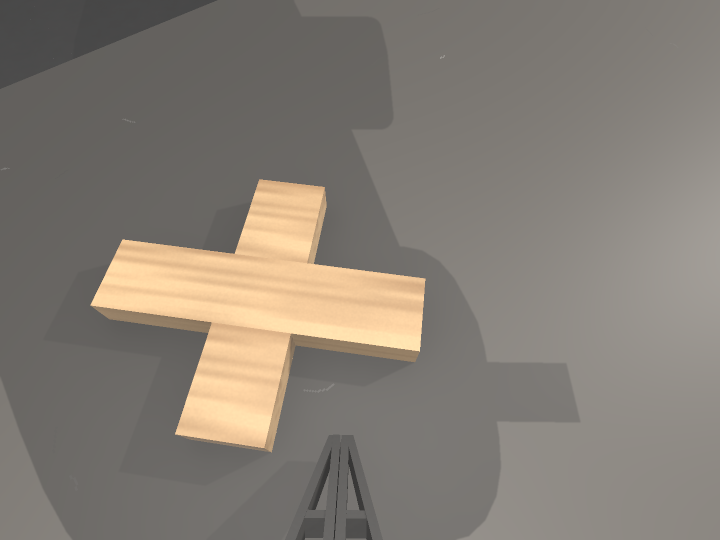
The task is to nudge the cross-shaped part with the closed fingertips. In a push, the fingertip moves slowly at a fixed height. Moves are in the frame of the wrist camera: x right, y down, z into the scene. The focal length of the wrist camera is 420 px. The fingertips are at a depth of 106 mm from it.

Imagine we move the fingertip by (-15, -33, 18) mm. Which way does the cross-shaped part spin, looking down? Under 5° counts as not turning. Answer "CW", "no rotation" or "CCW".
CCW

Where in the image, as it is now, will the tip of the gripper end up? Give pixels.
(293, 305)

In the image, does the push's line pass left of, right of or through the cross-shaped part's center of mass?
Right of it
